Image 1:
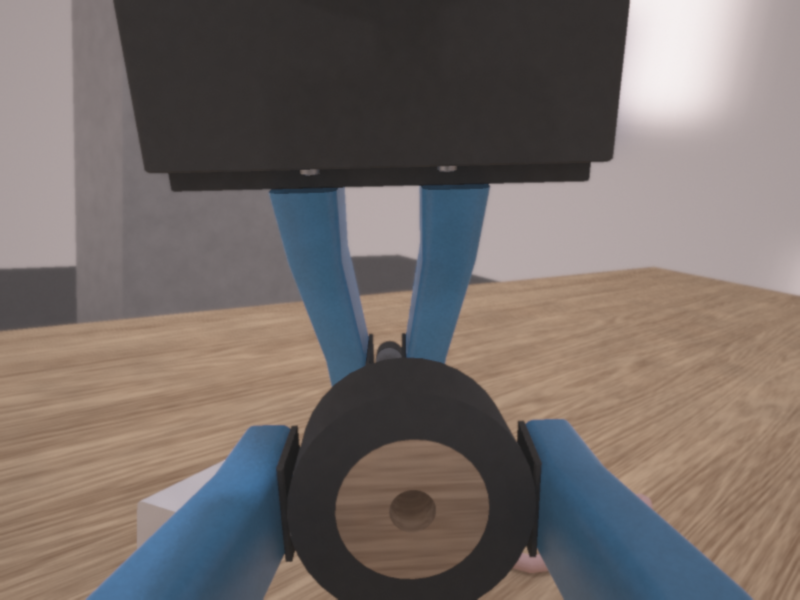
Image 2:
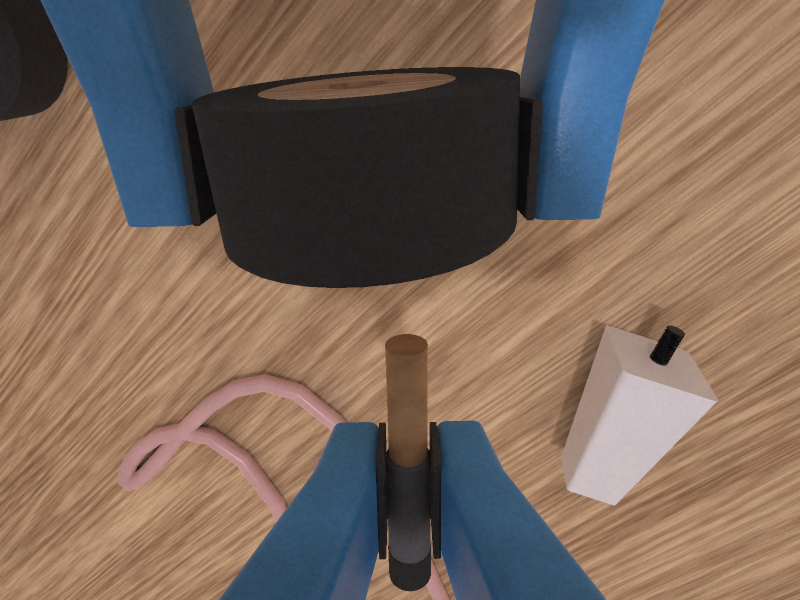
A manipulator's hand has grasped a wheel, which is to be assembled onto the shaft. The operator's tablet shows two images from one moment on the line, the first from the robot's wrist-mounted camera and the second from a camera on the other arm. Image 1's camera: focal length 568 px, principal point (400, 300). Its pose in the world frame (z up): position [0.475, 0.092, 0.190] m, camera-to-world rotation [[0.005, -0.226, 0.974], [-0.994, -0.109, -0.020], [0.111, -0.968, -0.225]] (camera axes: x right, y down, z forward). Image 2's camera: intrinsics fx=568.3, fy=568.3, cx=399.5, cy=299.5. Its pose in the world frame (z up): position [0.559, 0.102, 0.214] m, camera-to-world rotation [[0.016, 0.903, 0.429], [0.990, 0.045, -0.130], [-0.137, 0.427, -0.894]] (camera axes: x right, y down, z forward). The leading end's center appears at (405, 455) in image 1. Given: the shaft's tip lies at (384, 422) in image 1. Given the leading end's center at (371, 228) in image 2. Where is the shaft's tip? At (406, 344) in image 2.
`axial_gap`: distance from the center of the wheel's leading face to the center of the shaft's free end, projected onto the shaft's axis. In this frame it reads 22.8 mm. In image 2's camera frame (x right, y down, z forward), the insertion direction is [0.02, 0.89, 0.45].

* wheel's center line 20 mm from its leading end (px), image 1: (412, 507)
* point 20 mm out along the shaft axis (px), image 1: (382, 460)
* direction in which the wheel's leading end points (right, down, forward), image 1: [-0.05, -0.20, 0.98]
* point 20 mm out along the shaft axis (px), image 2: (404, 239)
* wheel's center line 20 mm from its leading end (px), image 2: (358, 93)
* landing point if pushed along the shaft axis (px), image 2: (376, 352)
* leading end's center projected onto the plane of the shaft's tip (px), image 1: (405, 413)

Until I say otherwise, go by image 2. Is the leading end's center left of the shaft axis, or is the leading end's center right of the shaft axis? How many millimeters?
left, 5 mm

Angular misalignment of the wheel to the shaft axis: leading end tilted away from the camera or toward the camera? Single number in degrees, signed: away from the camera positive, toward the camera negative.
-0.2

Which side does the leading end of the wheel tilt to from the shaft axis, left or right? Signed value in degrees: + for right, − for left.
3.1

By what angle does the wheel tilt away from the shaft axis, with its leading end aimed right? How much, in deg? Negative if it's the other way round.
3.1

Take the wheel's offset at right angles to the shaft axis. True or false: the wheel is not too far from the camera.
True

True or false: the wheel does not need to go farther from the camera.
False
